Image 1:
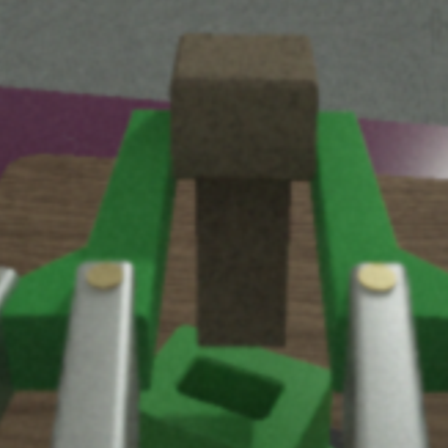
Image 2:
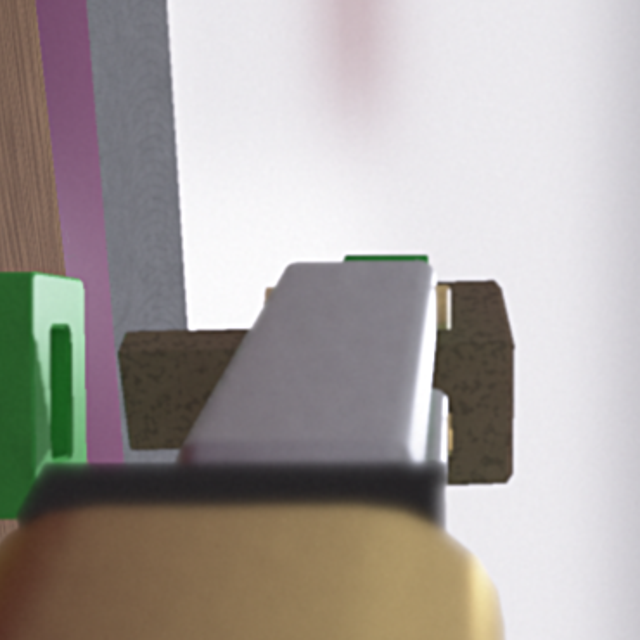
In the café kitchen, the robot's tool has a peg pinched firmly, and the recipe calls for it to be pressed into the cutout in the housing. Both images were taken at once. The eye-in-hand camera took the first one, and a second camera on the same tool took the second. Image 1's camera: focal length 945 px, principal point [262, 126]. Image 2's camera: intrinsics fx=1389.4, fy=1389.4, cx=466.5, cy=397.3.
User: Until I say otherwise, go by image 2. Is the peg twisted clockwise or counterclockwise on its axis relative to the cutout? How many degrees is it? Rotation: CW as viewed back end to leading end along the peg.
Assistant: counterclockwise, 24°
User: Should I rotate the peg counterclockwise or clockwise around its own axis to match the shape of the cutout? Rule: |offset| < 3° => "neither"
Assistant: clockwise
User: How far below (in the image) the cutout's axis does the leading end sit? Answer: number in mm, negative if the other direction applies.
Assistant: -0.2
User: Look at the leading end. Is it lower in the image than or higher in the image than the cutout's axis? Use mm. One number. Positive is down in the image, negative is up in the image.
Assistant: -0.2
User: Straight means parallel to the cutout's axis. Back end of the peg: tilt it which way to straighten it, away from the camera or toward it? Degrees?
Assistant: Toward the camera, 3°
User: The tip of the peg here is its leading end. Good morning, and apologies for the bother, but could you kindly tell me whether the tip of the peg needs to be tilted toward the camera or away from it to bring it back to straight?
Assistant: Away
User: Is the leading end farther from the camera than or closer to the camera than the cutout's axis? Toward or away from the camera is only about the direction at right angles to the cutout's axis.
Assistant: farther
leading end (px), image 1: [241, 336]
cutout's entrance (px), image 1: [229, 386]
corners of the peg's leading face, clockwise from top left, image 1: [199, 323], [284, 323], [285, 349], [197, 348]
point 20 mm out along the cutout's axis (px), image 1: [229, 298]
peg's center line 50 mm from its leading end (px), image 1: [244, 79]
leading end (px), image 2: [127, 391]
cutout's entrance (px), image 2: [61, 393]
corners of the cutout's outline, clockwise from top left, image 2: [50, 327], [70, 328], [72, 455], [52, 460]
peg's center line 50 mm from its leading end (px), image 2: [479, 380]
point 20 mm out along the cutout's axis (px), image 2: [206, 392]
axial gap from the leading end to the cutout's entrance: 7.8 mm
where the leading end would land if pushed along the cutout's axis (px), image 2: [72, 391]
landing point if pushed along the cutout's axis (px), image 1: [241, 368]
